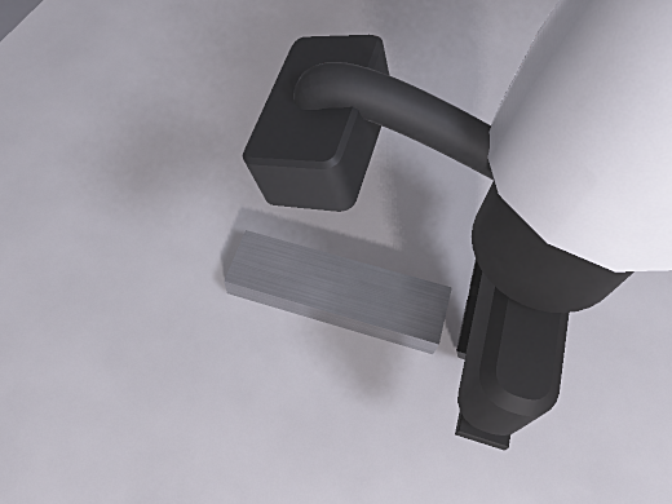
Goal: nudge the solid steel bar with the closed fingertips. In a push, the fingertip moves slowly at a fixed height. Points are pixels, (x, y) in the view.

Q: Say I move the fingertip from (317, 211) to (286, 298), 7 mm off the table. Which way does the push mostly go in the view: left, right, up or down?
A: down

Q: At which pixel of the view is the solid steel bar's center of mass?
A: (336, 290)

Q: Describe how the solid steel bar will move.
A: It slides, and turns counterclockwise by about 35° (seen from above).
